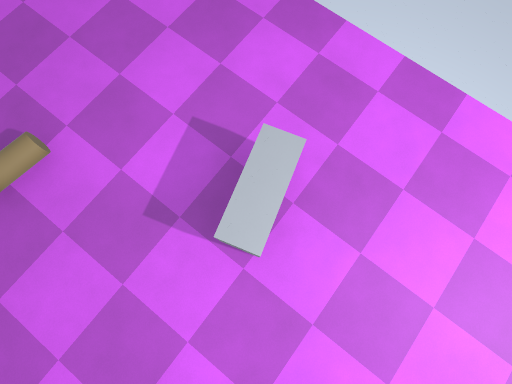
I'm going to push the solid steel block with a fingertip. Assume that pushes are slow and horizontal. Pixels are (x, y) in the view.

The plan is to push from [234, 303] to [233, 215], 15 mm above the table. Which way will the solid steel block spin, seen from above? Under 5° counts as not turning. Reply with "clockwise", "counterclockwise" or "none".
clockwise
